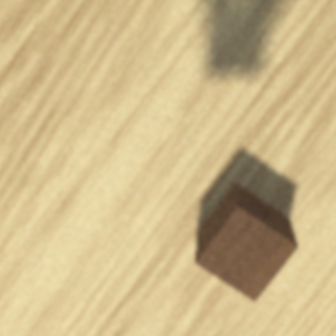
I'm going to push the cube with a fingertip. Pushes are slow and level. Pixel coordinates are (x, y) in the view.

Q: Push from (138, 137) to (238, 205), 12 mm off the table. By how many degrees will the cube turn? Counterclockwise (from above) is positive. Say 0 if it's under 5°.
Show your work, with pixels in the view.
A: In the view, it goes mostly right.
The center of mass is at (244, 240).
The push's line passes above the center of mass.
Pushing right, above the center of mass, turns it clockwise.
Answer: -31
